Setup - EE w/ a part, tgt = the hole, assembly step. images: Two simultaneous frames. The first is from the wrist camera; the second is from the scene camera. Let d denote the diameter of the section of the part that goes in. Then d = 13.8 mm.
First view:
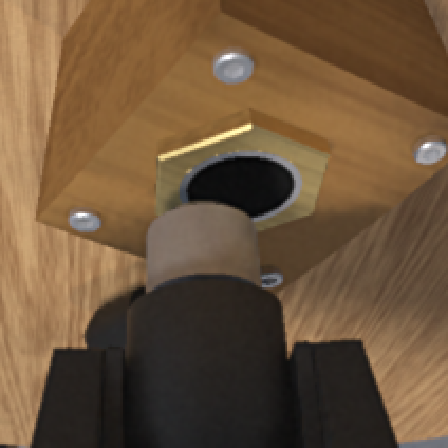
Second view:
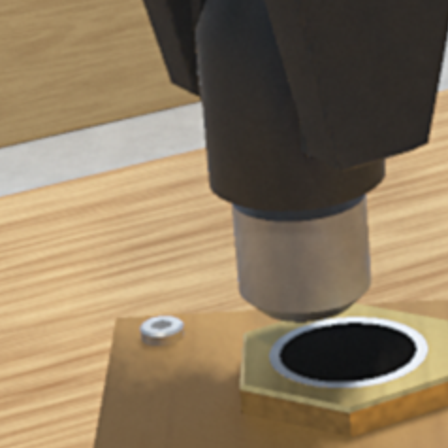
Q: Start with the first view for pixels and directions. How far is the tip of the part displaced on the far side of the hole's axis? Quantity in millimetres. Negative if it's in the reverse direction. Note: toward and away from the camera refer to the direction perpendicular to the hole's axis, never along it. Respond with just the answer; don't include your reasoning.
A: 1.0
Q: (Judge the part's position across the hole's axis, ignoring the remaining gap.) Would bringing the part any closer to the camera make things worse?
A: No
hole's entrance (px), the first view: [240, 189]
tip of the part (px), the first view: [201, 222]
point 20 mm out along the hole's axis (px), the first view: [252, 323]
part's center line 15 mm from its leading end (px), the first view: [205, 323]
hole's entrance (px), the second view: [348, 352]
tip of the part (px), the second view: [306, 302]
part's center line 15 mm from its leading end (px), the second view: [296, 167]
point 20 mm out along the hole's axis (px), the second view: [336, 169]
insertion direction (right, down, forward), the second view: [0.08, 0.93, 0.36]
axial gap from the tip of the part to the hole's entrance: 4.1 mm
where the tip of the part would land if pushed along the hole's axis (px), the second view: [308, 338]
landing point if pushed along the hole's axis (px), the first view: [200, 197]
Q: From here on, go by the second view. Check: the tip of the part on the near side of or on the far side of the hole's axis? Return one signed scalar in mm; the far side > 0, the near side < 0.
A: 3.8
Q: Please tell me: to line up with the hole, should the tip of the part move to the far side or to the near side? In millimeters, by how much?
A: 3.8 mm to the near side
